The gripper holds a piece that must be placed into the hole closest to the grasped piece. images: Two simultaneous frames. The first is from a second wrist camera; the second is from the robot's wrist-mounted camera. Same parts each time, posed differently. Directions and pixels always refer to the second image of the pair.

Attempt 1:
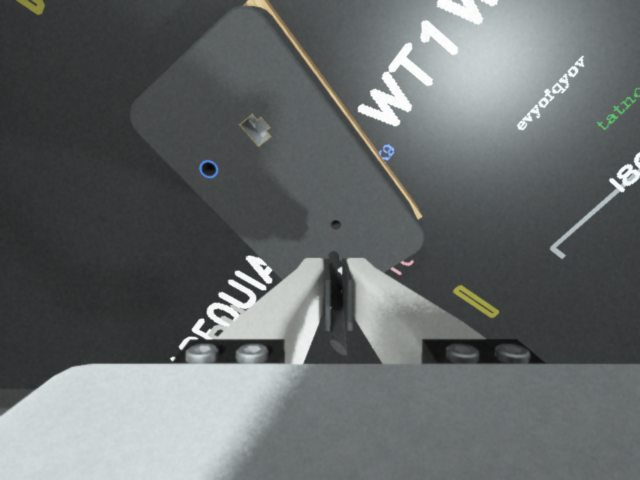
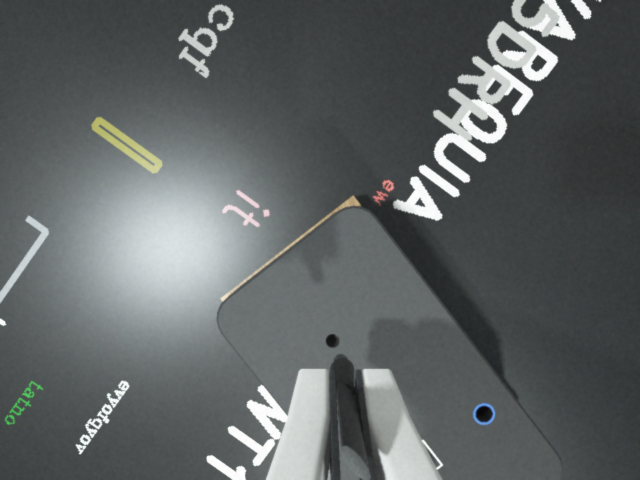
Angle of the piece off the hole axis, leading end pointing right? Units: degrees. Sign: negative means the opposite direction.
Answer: 0

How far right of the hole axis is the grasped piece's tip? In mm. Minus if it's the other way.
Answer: 1.9

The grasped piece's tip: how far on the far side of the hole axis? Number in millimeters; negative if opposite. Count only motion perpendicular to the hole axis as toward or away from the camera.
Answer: -1.1
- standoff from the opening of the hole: 27.4 mm

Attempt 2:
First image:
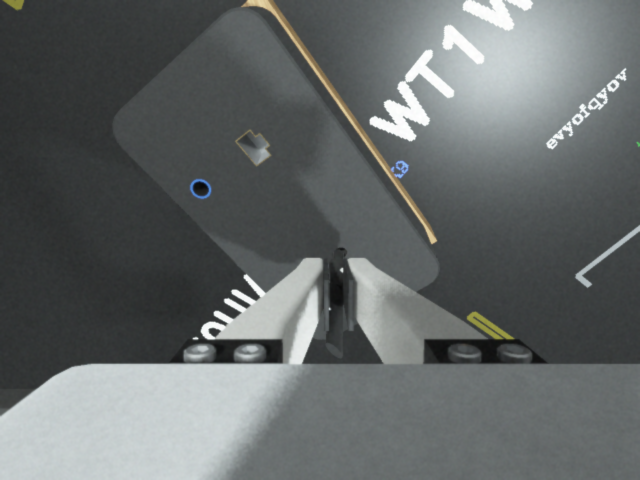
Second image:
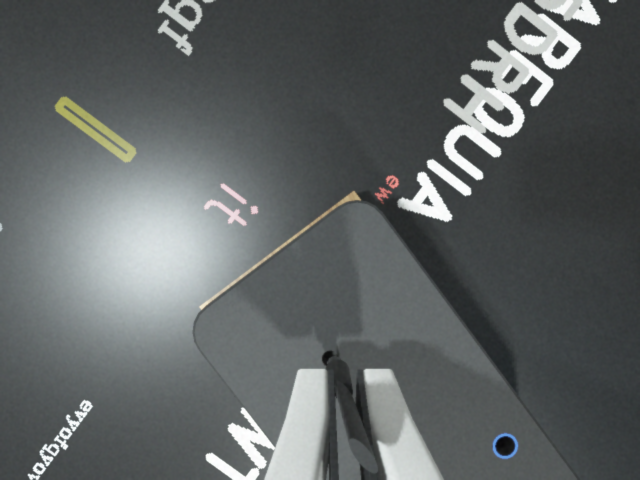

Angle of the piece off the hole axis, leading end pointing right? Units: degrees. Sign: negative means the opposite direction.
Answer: -2

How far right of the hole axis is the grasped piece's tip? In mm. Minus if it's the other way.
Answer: 1.2

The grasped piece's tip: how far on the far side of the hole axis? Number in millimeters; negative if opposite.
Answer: 1.0
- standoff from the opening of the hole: 2.2 mm

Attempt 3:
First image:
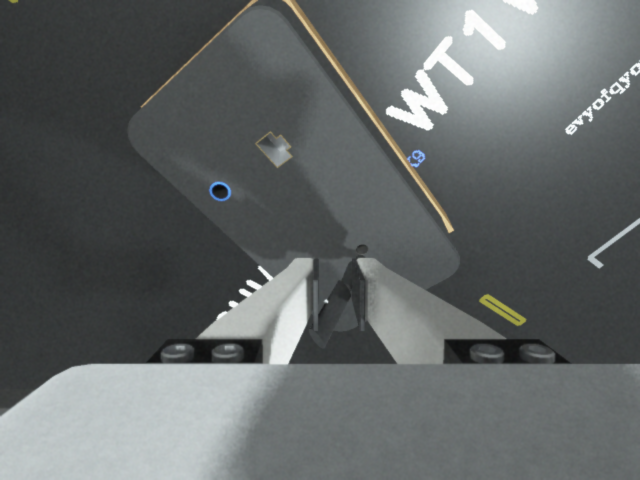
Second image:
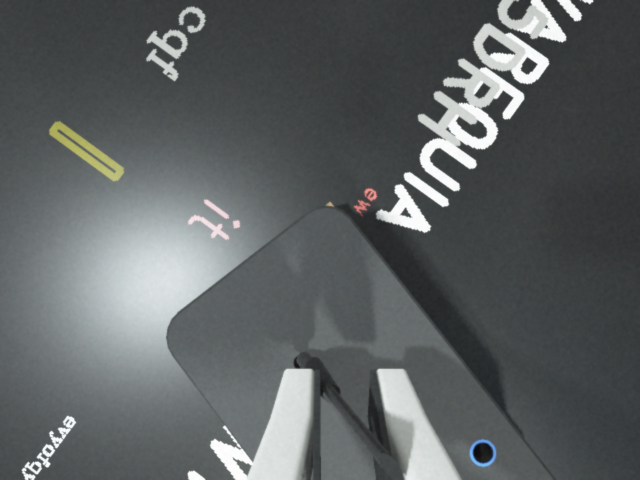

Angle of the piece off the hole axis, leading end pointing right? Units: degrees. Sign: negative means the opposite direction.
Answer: -19

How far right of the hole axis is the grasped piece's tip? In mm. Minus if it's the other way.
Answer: 0.8

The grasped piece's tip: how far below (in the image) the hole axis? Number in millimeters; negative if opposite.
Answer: -2.3
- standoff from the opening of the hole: 4.0 mm
